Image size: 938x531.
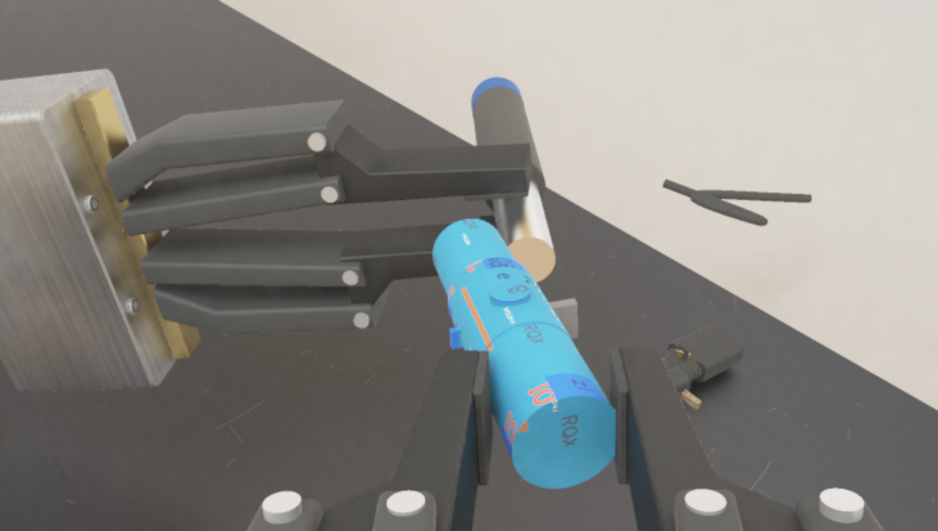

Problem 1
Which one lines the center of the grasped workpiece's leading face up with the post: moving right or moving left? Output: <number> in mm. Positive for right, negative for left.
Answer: 14.3
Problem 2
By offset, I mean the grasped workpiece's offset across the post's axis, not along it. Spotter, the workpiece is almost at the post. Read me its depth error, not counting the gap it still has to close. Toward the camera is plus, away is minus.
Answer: +6.3 mm
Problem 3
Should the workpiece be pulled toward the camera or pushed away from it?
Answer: pushed
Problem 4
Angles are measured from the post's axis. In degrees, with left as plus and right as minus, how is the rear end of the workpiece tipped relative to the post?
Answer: -11°
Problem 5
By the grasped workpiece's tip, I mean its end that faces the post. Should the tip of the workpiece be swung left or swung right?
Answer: It should be swung right.
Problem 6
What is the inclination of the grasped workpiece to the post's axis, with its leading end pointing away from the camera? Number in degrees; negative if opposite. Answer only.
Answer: 1
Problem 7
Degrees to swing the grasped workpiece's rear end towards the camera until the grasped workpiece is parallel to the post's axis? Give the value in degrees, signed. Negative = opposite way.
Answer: -1
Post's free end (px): (528, 260)
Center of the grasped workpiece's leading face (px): (467, 251)
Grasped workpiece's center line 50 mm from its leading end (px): (527, 366)
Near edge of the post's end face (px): (525, 237)
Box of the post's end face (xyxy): [501, 237, 555, 283]
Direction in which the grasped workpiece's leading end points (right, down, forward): [-0.23, -0.45, 0.86]
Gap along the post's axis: 2.5 mm
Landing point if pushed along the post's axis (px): (467, 246)
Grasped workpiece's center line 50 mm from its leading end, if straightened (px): (477, 378)
